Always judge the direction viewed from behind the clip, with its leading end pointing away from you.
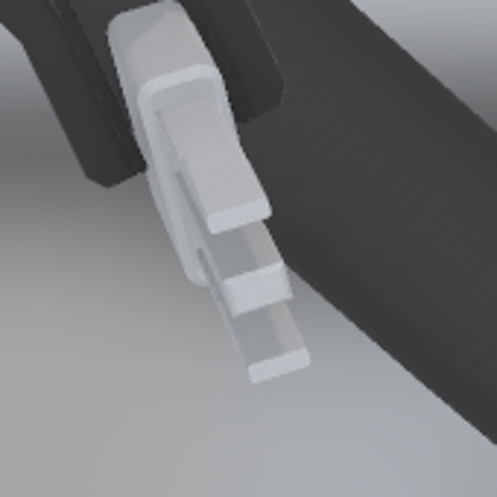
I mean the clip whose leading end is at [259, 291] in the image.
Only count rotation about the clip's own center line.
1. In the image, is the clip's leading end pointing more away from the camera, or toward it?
toward
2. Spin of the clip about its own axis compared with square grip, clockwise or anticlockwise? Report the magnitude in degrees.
9.2° anticlockwise
